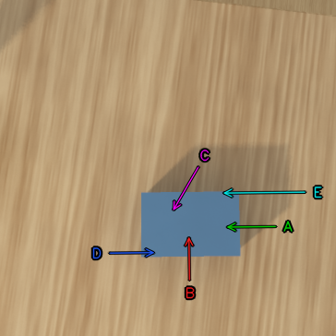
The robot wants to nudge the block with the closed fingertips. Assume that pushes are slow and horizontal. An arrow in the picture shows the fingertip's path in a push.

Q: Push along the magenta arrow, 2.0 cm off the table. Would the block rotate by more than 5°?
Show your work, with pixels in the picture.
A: The push goes from [198, 166] to [173, 209].
In the picture, it goes mostly down.
The center of mass is at [189, 224].
The push's line passes left of the center of mass.
Pushing down, left of the center of mass, turns it counterclockwise.
Answer: Yes.
